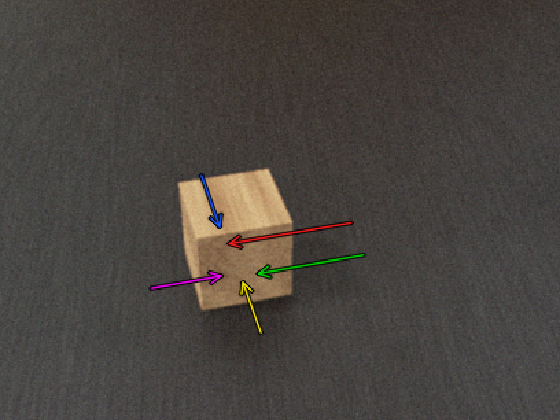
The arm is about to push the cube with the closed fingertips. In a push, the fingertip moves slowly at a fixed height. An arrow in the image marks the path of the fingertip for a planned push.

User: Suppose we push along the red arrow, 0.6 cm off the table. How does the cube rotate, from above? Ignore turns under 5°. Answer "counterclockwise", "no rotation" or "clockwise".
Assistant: counterclockwise
